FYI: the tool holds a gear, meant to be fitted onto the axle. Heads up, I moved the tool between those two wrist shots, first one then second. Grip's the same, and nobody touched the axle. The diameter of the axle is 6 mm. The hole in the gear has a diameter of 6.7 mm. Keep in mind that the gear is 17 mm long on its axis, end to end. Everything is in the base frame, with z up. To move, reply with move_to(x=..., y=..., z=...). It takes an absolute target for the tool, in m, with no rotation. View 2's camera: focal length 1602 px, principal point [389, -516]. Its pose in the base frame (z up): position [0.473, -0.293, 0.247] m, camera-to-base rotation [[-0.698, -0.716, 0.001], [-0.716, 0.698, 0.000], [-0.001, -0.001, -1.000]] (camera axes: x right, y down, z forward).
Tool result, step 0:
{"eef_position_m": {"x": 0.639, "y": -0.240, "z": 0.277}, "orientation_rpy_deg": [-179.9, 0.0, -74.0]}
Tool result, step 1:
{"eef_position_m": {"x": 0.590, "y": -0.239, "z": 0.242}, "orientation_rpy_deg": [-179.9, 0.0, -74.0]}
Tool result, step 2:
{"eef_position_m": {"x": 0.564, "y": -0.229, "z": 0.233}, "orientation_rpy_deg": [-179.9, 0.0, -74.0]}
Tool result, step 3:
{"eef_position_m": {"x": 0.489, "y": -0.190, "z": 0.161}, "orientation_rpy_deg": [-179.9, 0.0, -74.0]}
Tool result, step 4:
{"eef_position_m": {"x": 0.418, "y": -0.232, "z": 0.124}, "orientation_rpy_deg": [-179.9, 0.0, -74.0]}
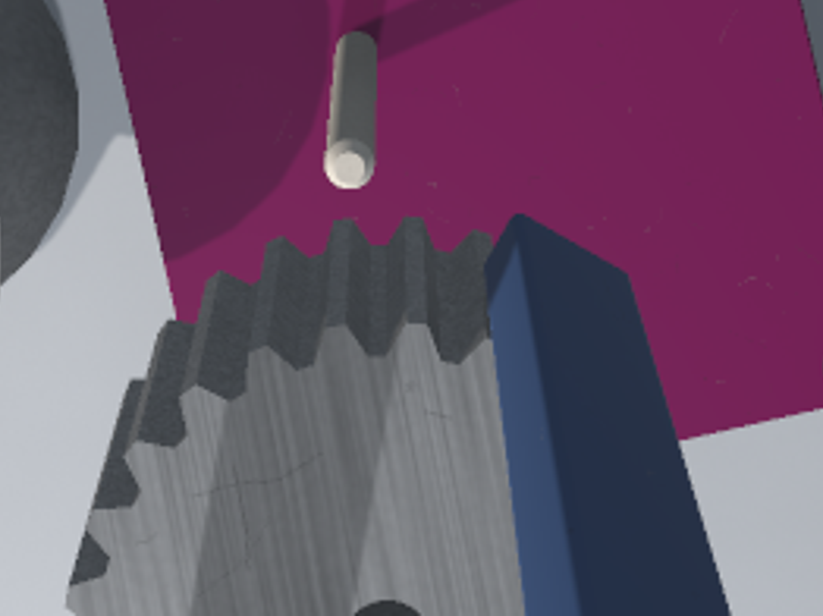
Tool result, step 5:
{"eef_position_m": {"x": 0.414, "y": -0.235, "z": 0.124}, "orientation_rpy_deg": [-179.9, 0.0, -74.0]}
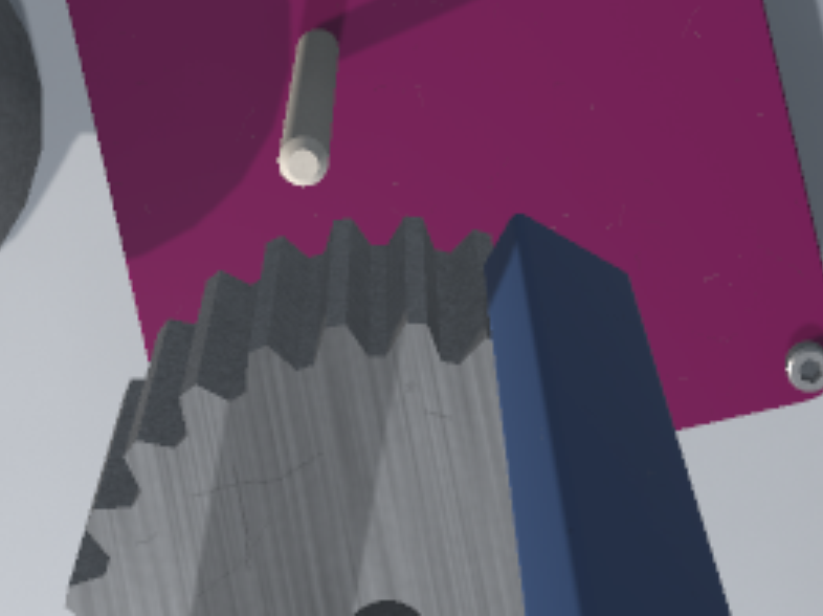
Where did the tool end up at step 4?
{"x": 0.418, "y": -0.232, "z": 0.124}
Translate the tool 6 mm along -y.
move_to(x=0.414, y=-0.241, z=0.124)
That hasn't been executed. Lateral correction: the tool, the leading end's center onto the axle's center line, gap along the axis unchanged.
move_to(x=0.422, y=-0.229, z=0.124)
